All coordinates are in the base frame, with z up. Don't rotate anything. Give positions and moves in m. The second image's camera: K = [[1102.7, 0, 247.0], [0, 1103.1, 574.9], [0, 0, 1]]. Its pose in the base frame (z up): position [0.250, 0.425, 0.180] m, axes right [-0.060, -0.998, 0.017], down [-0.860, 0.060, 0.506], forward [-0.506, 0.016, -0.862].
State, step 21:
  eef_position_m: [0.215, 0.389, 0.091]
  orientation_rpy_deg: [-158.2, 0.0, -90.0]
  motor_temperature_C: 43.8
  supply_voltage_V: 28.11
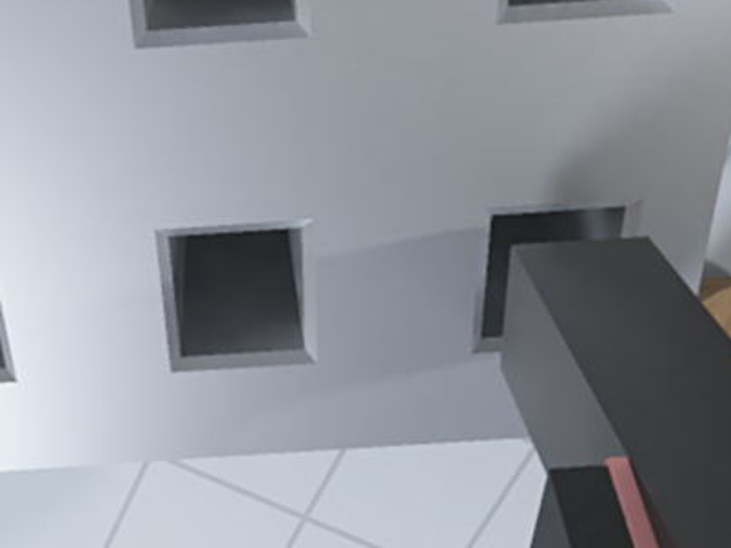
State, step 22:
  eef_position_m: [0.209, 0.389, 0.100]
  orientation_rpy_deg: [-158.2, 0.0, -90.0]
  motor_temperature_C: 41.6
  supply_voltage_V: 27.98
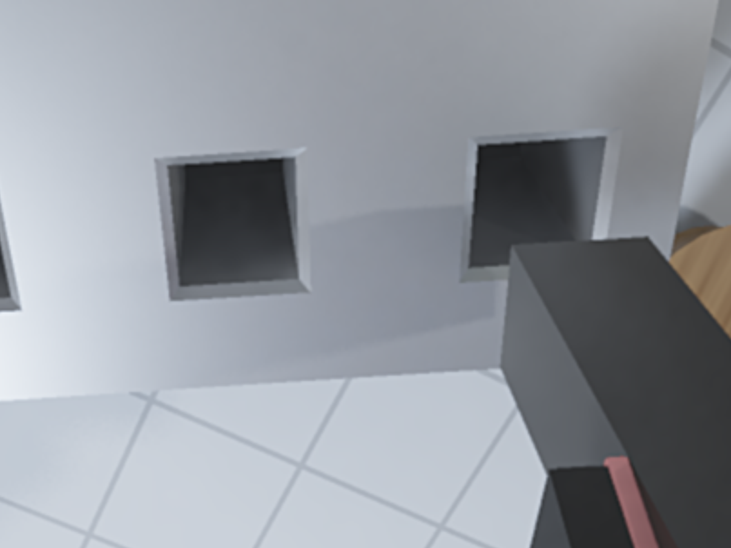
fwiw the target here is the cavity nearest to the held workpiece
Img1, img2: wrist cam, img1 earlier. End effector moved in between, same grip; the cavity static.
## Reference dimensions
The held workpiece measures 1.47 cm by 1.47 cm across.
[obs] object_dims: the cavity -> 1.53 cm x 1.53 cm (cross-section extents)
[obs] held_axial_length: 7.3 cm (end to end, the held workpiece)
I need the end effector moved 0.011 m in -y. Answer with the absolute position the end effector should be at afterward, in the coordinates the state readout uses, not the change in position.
[0.209, 0.378, 0.100]
